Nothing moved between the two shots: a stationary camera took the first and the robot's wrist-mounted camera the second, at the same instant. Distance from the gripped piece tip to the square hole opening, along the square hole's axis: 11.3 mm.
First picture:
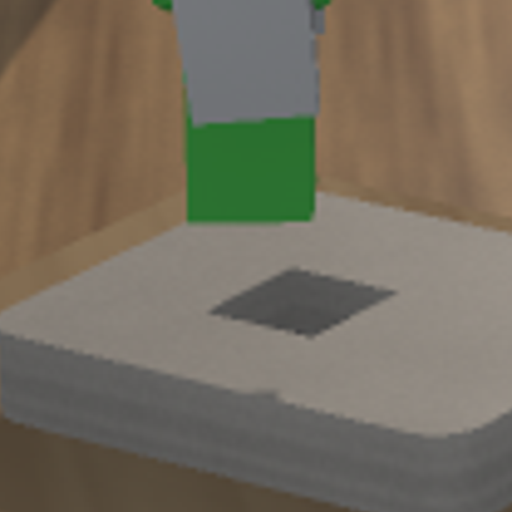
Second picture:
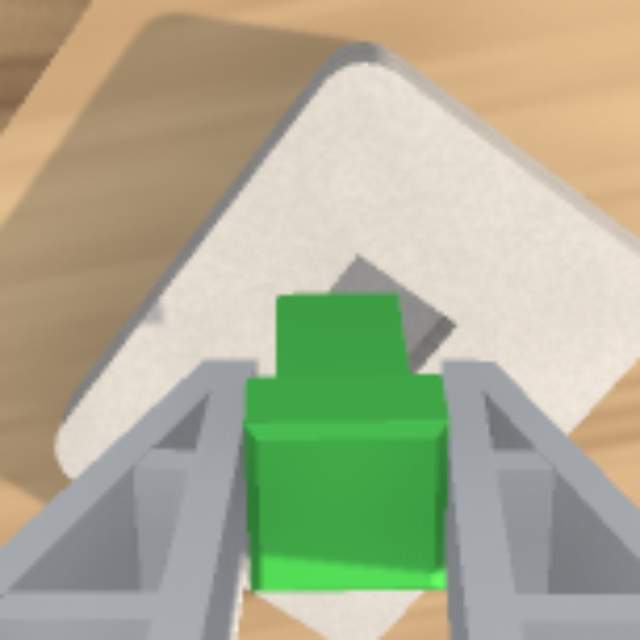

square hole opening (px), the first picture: (301, 302)
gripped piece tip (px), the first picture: (252, 202)
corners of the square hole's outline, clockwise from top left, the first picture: (204, 312), (291, 267), (399, 292), (312, 337)
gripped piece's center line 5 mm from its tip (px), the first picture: (251, 151)
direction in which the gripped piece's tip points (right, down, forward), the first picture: [0.00, 0.96, 0.27]
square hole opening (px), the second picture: (370, 336)
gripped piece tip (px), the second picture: (338, 347)
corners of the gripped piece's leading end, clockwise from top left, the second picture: (277, 294), (398, 292), (396, 398), (280, 400)
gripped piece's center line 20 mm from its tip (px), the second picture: (343, 449)
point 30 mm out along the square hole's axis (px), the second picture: (376, 473)
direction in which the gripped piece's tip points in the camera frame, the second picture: [-0.03, -0.48, 0.88]
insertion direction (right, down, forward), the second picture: [-0.01, -0.45, 0.89]
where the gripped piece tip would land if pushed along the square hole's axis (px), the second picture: (338, 302)
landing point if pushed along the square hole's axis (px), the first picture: (260, 317)
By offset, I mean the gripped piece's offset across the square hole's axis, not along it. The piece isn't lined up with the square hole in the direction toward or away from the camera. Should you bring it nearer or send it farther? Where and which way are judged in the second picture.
Farther
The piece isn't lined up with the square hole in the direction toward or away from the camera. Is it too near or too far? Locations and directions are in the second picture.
Too near
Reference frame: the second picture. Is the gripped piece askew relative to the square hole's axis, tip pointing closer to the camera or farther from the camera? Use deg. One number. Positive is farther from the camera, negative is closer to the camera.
-2
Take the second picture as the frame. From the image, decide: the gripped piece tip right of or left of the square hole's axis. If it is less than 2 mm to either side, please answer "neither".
left
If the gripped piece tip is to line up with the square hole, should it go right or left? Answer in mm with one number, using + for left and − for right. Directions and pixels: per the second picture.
-3.2
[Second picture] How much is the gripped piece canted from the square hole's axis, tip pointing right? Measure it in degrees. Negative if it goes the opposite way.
-1
